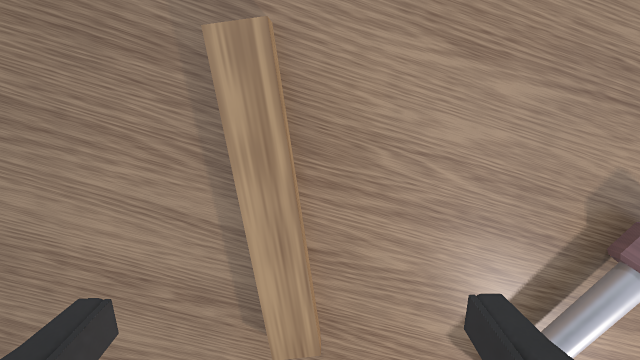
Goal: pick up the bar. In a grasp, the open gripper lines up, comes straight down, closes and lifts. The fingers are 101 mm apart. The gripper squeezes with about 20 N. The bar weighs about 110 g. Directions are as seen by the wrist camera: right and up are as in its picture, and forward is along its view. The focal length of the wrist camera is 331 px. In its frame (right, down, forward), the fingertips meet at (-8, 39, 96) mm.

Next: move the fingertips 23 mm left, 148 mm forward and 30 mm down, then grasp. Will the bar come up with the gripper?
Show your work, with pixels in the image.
Open fingertips: (208, 273) and (346, 271)
Their height above the table: 8 mm
Way in: clear.
The fingers overlap it by 14 mm from their tips.
Width at the pads: 37 mm
Once gripped, the pads press on it about 5° from head-on.
Weight: about 110 g
Center of mass: (272, 209), 51 mm horizontally from the middle of where it's gripped
The pads can hold that.
Answer: Yes.

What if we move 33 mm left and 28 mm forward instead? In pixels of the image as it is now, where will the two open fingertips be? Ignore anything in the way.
(73, 285) and (344, 281)

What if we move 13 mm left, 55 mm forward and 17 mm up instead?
(162, 229) and (384, 226)

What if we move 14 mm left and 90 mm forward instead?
(190, 249) and (370, 247)

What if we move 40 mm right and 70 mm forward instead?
(283, 258) and (484, 256)

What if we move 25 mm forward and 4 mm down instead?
(158, 300) and (435, 296)

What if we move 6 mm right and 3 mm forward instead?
(143, 310) and (479, 306)
